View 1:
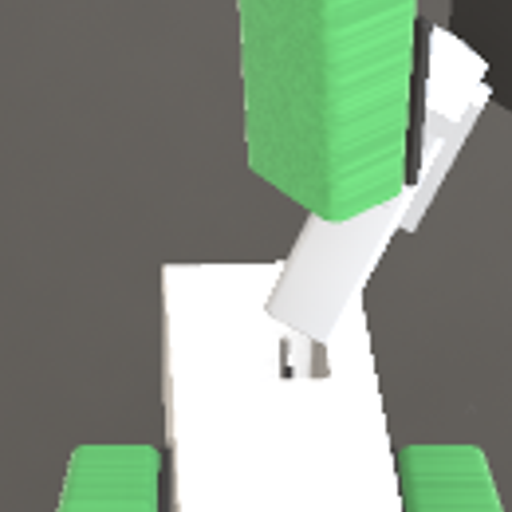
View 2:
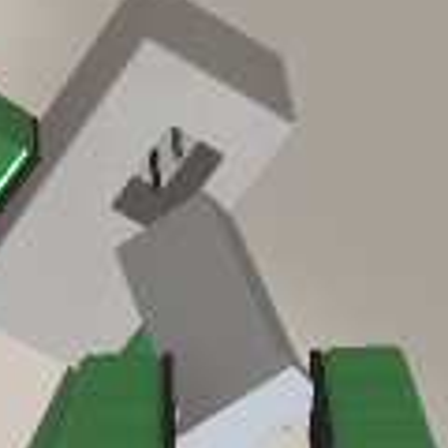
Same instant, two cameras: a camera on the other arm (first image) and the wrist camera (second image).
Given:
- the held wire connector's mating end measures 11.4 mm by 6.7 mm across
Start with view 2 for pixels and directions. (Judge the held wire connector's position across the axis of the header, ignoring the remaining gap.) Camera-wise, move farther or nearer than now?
Nearer
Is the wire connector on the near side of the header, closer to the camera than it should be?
No
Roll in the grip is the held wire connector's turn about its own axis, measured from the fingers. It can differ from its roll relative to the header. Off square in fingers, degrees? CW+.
-30°
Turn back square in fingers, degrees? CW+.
+30°
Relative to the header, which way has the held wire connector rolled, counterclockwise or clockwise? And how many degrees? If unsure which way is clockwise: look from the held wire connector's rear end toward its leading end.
Clockwise, 23 degrees
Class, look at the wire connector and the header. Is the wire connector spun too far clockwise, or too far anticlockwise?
clockwise
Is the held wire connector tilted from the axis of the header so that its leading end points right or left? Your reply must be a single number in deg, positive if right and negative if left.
-14
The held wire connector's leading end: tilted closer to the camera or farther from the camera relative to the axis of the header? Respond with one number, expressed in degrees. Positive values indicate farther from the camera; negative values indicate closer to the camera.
-15
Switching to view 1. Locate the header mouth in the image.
(287, 340)
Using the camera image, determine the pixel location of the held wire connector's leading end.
(313, 298)
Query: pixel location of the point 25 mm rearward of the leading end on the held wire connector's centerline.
(434, 69)
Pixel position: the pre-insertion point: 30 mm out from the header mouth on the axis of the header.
(297, 44)
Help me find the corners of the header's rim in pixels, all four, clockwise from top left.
(244, 303), (318, 301), (331, 379), (253, 381)
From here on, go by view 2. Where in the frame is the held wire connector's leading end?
(174, 234)
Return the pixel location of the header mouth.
(167, 181)
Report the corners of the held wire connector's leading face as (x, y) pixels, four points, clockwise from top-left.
(111, 248), (204, 186), (236, 220), (145, 279)
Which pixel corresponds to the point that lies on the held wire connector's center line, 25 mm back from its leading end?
(252, 417)
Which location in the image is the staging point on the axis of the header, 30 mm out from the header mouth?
(177, 343)
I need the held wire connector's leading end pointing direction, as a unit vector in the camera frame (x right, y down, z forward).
[-0.29, -0.72, 0.63]
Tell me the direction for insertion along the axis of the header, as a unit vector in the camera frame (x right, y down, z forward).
[-0.04, -0.56, 0.83]
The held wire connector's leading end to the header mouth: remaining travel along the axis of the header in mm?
6.0 mm
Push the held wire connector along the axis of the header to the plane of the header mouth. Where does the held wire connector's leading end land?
(172, 204)
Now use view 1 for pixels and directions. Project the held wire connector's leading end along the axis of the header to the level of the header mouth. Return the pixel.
(310, 353)
